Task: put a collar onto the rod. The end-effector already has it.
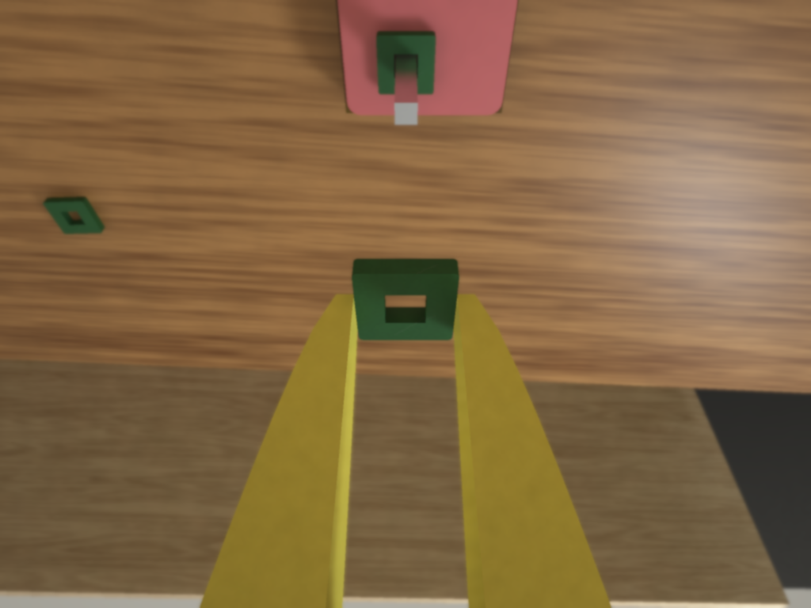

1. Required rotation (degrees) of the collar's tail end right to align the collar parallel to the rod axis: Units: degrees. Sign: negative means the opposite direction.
0
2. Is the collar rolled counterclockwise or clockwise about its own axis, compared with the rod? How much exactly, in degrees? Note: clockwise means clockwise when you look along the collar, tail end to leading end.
0 degrees
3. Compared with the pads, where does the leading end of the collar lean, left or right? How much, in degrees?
0 degrees
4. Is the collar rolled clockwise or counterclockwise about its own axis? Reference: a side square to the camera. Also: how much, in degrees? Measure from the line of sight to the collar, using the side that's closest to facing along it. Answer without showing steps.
0 degrees
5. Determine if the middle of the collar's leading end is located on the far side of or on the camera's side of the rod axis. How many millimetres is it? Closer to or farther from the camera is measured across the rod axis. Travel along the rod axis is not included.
0.3 mm to the far side
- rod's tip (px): x=406, y=113
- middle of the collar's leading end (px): x=405, y=293
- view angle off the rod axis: 28 degrees
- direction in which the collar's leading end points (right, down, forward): [0.00, -0.75, 0.66]
